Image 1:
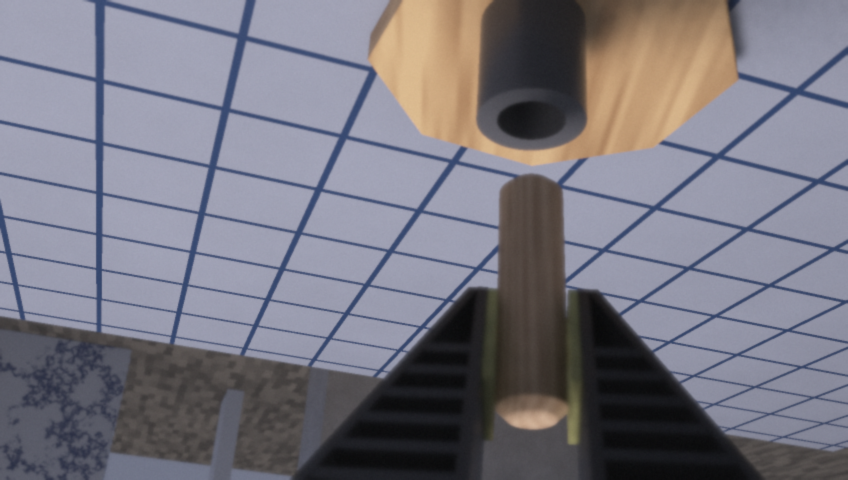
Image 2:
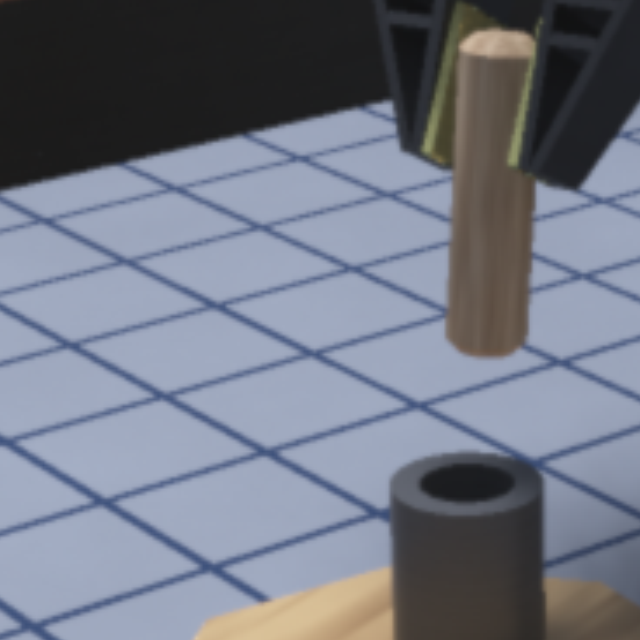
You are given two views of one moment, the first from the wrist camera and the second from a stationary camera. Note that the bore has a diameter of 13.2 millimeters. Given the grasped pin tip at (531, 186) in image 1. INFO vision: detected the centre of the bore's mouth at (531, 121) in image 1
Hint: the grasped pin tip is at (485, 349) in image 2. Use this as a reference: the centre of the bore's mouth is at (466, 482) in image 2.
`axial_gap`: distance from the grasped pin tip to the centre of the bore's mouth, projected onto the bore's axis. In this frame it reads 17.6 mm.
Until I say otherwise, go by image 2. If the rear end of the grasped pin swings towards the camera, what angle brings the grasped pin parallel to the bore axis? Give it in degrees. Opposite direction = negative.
4
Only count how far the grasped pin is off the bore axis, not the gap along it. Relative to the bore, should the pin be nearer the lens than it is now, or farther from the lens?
Nearer
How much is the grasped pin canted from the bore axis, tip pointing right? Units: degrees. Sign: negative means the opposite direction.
-3
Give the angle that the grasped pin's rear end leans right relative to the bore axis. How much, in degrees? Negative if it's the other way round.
3
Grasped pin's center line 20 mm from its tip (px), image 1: (531, 285)
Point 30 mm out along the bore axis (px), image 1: (528, 263)
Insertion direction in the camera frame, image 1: [0.07, -0.89, 0.44]
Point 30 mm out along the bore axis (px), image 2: (463, 276)
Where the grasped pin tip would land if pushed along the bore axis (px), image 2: (487, 468)
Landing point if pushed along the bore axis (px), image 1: (532, 104)
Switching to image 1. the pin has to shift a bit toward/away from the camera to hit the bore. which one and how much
away, 5 mm
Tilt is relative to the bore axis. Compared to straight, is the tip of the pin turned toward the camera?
No
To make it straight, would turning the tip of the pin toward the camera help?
Yes
